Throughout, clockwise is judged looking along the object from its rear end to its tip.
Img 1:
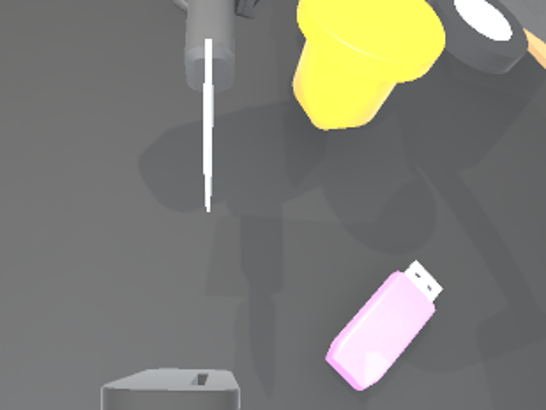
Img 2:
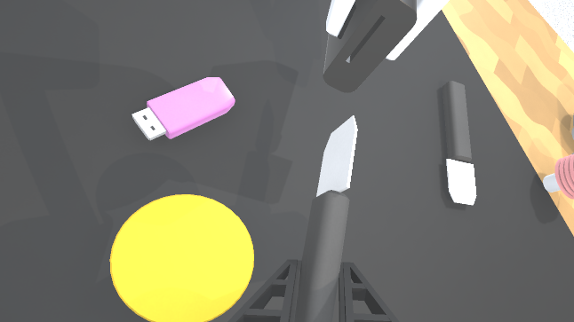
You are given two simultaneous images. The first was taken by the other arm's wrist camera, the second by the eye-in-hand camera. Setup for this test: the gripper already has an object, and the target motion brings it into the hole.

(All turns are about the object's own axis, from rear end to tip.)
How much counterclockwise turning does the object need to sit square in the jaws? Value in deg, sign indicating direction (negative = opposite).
+27
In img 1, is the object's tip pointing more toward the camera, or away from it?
toward
